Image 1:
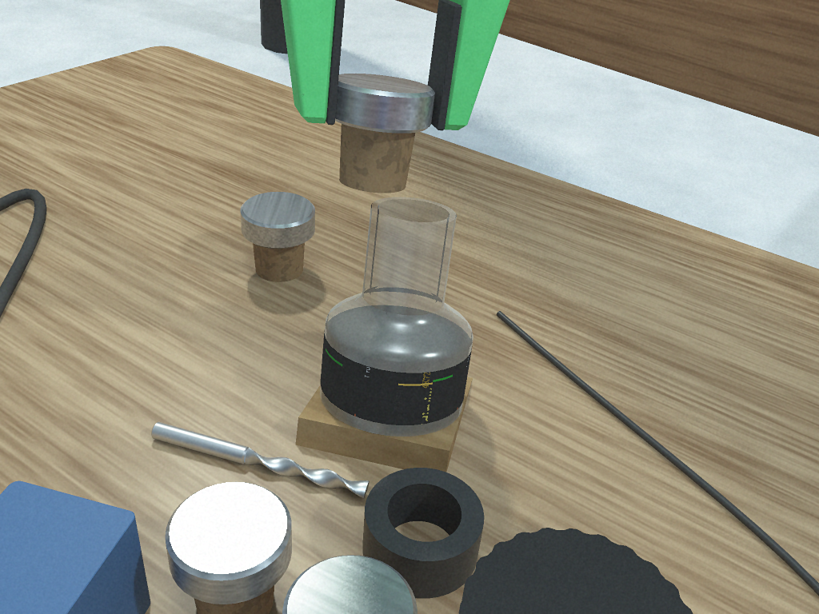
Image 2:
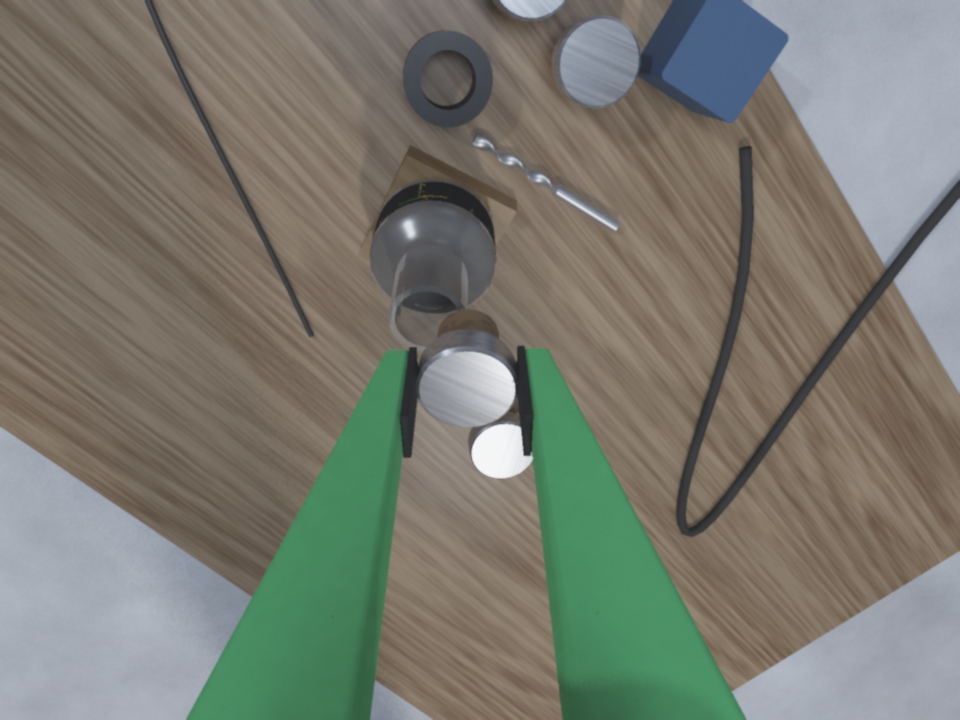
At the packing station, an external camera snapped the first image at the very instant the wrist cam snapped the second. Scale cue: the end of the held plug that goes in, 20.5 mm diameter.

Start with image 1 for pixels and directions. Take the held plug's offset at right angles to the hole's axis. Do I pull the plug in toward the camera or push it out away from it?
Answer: Push it out away from the camera, 3 mm.

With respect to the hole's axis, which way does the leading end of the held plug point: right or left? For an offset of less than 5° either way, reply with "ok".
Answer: ok

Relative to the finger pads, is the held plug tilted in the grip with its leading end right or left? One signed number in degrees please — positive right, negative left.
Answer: -1
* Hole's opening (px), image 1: [413, 210]
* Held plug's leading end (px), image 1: [372, 182]
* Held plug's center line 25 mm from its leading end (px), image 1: [382, 94]
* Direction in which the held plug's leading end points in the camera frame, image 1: [-0.12, 0.91, 0.41]
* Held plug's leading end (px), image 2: [468, 335]
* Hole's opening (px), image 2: [427, 319]
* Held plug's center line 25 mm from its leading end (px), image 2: [467, 384]
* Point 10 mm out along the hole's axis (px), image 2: [426, 337]
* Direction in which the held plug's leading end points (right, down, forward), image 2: [0.00, -0.58, 0.82]
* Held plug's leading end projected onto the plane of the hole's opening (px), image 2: [468, 322]
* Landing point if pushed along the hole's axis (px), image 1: [370, 208]

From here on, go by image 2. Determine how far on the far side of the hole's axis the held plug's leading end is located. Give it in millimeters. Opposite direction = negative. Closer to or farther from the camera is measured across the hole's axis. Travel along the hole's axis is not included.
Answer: 0

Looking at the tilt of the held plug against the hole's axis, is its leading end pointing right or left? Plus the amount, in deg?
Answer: Right, 1°
